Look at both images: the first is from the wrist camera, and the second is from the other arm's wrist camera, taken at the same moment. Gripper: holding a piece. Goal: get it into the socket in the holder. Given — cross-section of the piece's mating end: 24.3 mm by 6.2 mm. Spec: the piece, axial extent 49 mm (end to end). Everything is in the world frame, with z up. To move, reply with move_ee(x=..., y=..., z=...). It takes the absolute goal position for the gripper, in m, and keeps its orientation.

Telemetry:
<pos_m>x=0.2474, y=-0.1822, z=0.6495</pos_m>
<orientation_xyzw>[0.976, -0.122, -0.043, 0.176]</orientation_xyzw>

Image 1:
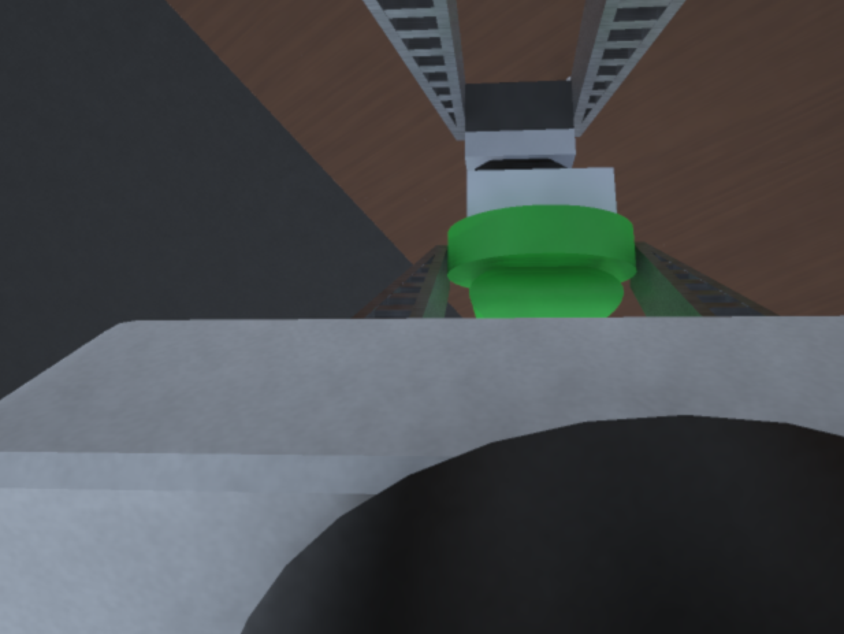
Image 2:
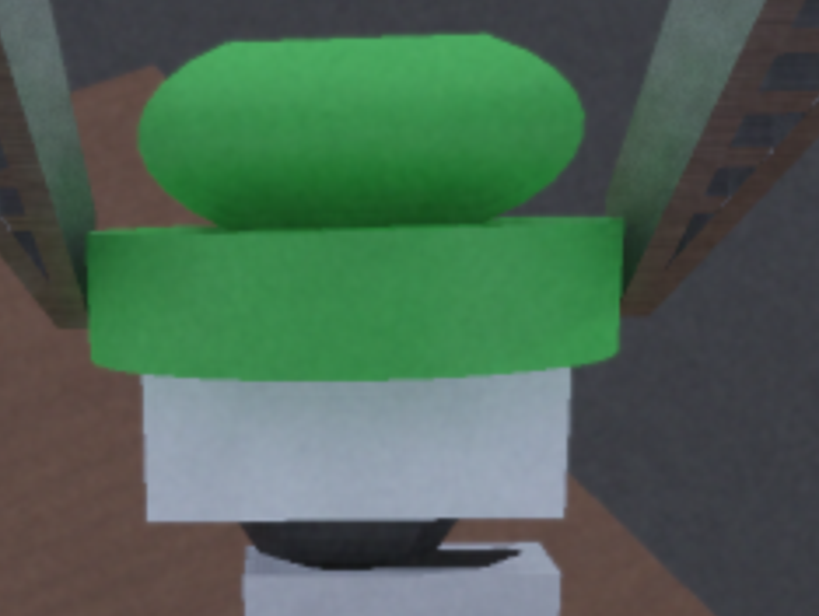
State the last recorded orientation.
[0.976, -0.122, -0.043, 0.176]

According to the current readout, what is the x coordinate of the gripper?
0.2474 m
